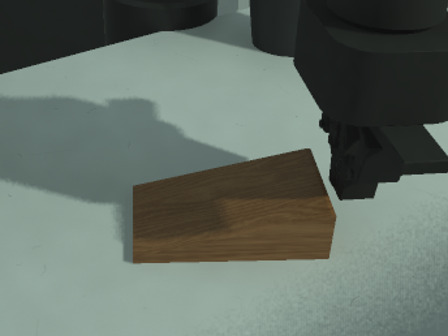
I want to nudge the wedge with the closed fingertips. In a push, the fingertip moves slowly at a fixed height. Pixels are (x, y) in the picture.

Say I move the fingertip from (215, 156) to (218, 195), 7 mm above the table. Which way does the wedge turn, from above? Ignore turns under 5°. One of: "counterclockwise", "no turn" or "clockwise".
counterclockwise
